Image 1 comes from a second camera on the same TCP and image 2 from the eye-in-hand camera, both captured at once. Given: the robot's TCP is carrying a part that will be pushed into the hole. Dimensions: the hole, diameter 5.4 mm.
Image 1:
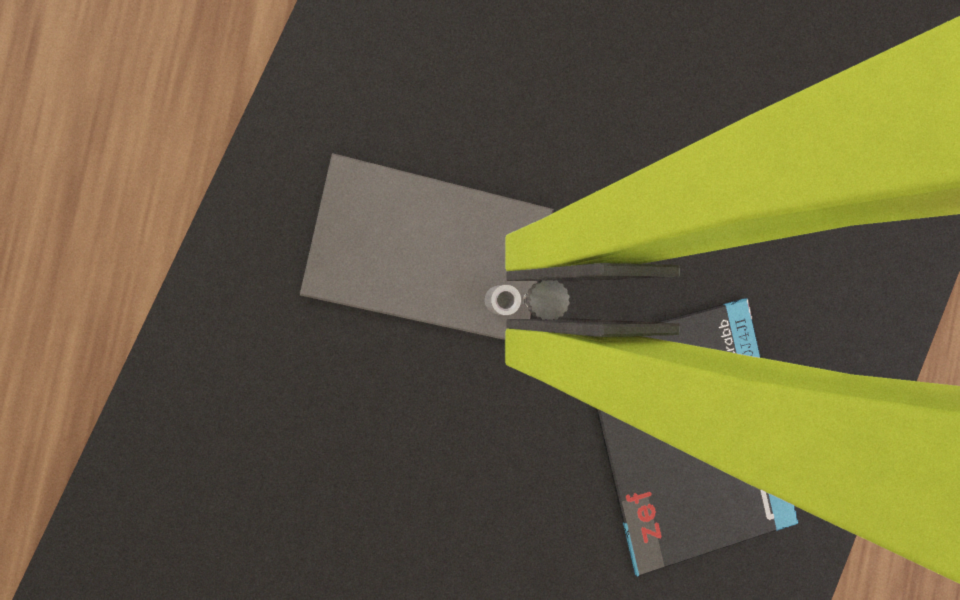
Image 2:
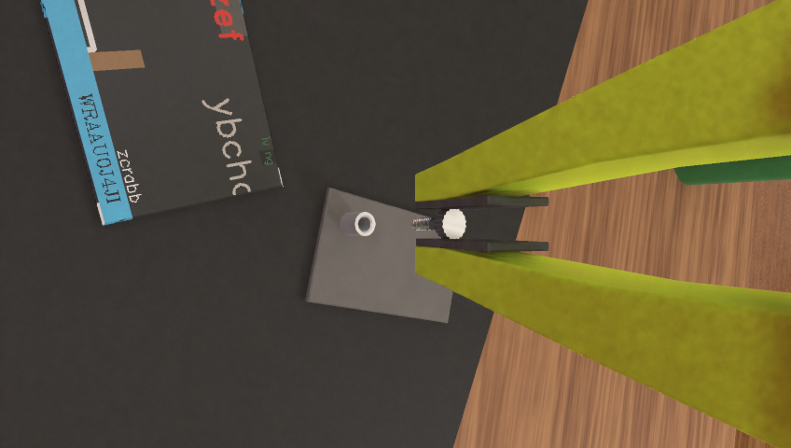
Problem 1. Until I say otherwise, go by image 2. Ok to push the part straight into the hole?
Yes. It's lined up and straight, so push it straight in.

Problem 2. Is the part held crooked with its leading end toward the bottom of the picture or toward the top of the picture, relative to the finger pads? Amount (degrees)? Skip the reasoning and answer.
0°
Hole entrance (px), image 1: (506,299)
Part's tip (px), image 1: (530,300)
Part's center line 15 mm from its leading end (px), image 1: (545,300)
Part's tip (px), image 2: (416,223)
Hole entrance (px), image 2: (365,224)
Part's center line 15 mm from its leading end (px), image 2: (446,223)
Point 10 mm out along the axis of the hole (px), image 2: (380,223)
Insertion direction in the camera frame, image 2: [-0.58, 0.00, 0.81]
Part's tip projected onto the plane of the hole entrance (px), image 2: (366,224)
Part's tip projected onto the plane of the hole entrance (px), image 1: (505,299)
